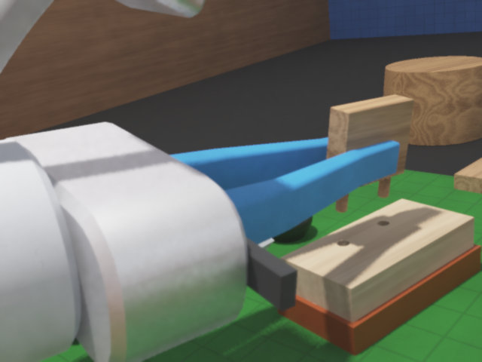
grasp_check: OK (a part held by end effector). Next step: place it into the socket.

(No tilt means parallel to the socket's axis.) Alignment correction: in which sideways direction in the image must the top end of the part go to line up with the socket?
Left

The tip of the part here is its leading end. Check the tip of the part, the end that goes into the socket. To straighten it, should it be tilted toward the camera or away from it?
Toward the camera
